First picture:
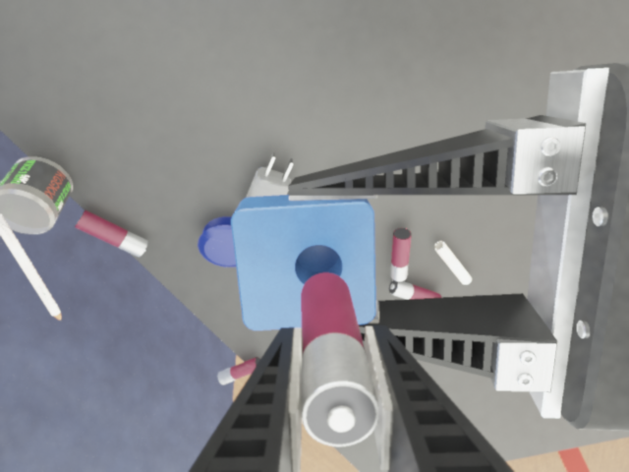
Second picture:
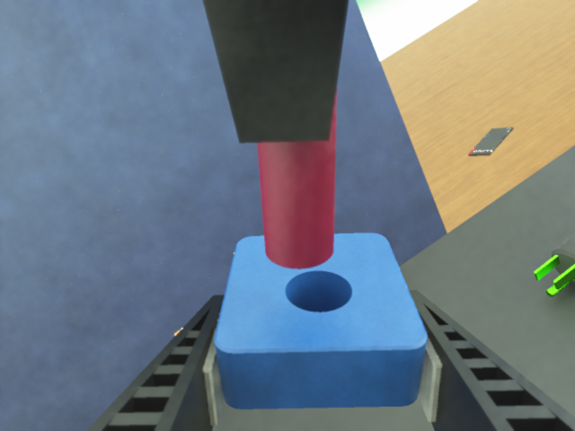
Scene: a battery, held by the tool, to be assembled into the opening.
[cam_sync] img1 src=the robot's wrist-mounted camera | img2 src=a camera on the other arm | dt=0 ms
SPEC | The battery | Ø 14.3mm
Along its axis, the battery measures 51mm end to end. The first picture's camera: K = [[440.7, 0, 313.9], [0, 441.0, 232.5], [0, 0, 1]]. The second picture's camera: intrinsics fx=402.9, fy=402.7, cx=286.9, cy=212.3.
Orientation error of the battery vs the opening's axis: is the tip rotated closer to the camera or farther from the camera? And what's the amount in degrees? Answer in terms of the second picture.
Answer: 1.0° farther
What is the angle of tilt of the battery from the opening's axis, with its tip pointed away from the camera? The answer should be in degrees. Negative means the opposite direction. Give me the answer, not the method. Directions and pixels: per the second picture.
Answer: 1.0
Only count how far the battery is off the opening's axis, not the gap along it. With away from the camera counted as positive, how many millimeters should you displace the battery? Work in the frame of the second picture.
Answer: 2 mm
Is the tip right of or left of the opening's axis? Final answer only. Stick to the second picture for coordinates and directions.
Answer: Left
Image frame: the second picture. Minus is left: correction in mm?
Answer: 4 mm
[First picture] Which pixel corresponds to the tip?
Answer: (325, 295)
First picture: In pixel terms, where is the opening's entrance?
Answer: (318, 267)
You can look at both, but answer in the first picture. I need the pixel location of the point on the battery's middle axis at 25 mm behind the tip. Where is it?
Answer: (331, 341)
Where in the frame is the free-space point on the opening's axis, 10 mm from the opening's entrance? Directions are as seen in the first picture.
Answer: (319, 280)
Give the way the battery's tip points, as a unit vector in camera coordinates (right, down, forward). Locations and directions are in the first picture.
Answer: [-0.03, -0.31, 0.95]
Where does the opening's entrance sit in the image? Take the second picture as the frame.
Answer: (318, 289)
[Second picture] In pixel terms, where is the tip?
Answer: (299, 250)
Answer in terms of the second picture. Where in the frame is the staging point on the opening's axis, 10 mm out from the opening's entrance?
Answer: (318, 252)
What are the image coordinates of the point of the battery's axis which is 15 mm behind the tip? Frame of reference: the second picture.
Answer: (297, 184)
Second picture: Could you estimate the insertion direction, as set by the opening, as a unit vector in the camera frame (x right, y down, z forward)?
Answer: [0.04, 0.89, 0.45]
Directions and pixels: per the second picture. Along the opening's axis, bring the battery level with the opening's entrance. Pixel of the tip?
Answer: (300, 294)
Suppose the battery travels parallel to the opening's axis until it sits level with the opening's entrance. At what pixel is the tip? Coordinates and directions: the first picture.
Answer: (323, 278)
